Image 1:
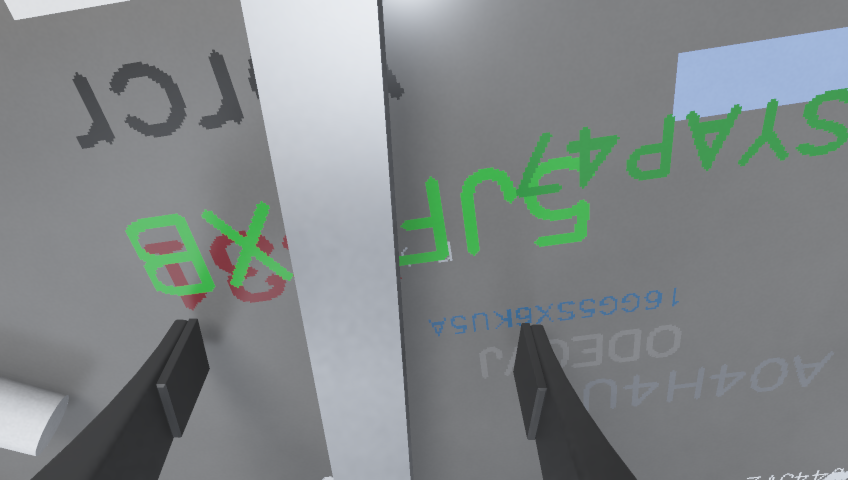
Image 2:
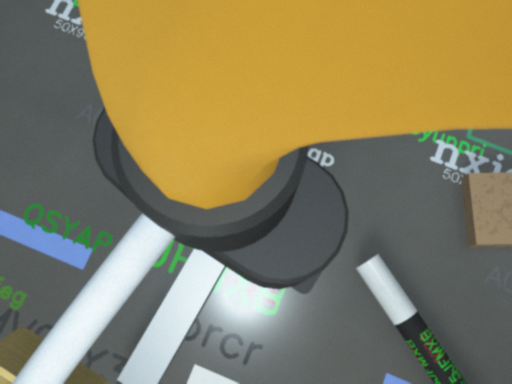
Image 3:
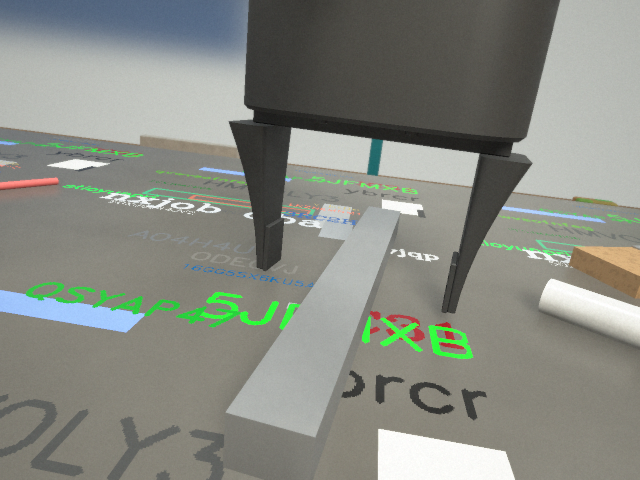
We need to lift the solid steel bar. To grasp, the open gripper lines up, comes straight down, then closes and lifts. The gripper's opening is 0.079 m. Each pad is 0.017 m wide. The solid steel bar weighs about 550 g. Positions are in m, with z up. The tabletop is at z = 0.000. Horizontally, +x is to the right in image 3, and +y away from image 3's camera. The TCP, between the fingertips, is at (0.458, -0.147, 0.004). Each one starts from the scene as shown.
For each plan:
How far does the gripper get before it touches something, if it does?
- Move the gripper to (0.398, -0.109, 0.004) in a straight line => About 0.030 m
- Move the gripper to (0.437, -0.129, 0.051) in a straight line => All the way
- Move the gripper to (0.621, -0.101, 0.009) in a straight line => About 0.033 m
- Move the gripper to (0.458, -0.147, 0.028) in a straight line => All the way
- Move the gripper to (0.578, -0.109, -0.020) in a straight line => About 0.024 m
